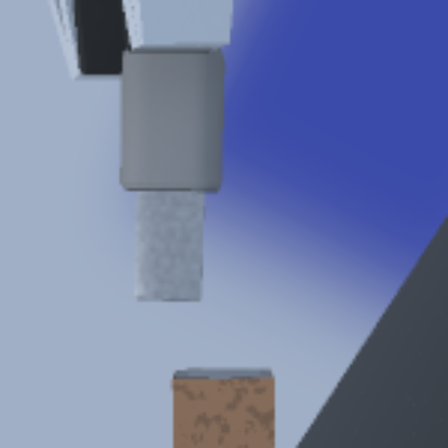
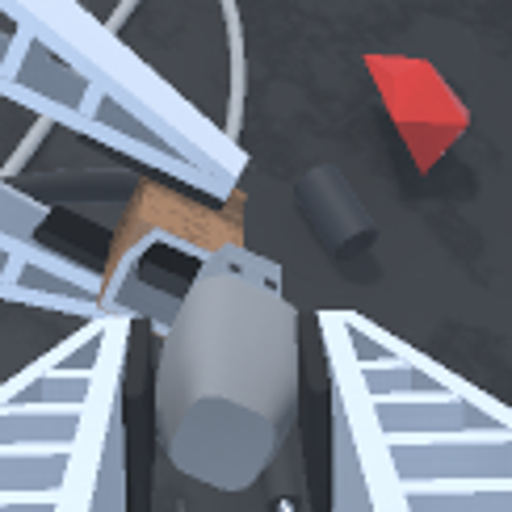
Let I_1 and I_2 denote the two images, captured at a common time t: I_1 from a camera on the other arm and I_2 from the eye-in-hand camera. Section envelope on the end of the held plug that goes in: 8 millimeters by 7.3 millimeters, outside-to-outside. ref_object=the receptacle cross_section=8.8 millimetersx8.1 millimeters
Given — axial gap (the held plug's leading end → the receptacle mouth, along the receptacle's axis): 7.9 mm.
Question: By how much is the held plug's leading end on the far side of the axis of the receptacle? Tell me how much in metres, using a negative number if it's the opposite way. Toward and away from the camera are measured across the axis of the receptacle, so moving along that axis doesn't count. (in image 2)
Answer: -0.0039
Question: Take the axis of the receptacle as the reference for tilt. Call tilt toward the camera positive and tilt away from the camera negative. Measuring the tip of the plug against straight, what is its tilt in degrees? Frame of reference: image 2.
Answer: +2°
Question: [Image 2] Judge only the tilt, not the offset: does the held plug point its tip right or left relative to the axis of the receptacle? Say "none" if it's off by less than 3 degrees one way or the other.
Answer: none
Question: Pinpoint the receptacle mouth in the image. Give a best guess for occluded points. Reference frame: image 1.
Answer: (223, 373)
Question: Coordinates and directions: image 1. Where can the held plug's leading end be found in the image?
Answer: (168, 299)
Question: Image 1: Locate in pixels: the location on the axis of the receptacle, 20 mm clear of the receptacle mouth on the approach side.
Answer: (221, 186)
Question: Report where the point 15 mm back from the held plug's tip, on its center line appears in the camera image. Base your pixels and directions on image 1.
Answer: (171, 162)
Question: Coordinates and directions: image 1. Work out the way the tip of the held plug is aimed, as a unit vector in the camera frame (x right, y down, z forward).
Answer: [-0.03, 0.99, 0.14]
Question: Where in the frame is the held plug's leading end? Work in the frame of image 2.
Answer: (238, 285)
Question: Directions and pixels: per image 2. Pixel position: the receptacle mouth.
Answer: (168, 285)
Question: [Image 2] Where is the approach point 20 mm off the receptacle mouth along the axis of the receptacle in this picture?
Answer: (156, 368)
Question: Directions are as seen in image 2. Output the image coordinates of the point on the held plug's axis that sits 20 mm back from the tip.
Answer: (228, 378)
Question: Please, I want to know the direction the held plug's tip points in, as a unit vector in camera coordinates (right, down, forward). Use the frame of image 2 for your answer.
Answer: [0.08, -0.37, 0.93]
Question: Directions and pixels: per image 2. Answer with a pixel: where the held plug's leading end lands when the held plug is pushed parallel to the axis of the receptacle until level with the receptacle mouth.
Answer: (239, 255)
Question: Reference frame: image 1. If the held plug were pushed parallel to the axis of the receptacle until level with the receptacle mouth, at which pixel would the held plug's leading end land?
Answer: (169, 370)
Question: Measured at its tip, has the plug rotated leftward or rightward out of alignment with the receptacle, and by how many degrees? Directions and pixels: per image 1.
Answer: Leftward, 2°
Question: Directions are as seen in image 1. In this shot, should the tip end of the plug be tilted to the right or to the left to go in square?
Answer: It should be tilted to the right.
